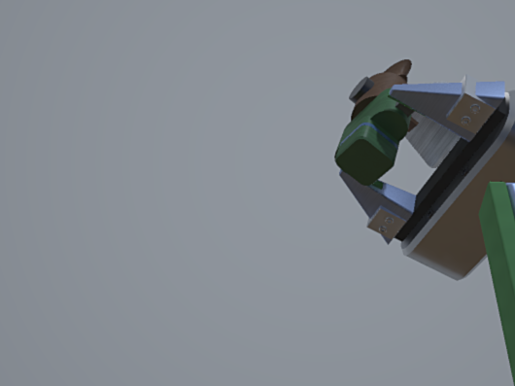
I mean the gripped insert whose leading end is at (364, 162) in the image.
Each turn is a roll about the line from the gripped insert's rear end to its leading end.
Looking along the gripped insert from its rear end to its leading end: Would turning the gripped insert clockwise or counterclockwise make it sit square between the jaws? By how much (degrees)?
Clockwise, 13 degrees
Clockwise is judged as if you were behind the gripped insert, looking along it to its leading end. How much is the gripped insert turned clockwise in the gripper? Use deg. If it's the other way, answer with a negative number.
-13
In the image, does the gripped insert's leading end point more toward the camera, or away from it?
Toward
